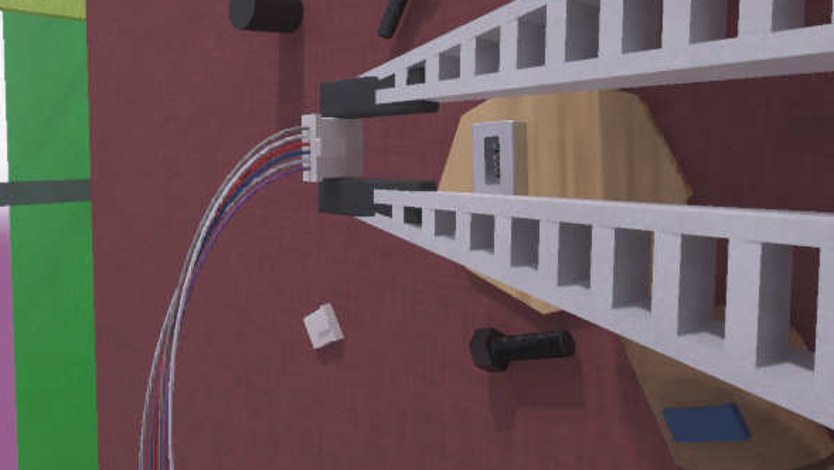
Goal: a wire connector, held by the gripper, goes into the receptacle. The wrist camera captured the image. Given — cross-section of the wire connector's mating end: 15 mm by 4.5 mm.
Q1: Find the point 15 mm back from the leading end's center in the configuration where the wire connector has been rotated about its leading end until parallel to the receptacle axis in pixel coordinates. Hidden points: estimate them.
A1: (315, 148)
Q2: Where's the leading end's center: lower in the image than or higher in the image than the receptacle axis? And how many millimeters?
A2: higher, 4.5 mm
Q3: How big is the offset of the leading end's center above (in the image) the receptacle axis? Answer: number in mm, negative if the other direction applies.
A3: +4.5
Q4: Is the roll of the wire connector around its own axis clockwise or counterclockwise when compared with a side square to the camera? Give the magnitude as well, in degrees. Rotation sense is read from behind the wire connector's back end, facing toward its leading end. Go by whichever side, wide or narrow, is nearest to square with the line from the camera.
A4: counterclockwise, 2°
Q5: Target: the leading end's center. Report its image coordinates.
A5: (357, 147)
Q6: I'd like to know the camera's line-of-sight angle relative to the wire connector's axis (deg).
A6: 43°
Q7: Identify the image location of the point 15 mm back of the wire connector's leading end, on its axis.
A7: (315, 148)
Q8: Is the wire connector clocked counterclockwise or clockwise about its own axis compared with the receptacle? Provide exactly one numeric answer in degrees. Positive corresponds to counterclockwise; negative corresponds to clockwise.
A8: -1
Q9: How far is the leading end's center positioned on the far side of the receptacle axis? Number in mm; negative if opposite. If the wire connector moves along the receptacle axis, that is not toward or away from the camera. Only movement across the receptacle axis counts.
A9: +4.5
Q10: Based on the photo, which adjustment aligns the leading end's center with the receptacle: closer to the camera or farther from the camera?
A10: closer
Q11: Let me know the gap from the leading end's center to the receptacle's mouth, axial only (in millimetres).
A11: 56.4 mm
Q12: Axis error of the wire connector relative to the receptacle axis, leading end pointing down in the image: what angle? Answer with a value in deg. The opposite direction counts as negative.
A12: 0
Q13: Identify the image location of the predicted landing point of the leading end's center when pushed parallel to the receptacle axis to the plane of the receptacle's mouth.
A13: (479, 147)
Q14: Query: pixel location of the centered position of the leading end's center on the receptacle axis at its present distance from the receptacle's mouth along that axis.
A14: (370, 164)
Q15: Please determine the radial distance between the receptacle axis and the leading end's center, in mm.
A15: 6.4 mm
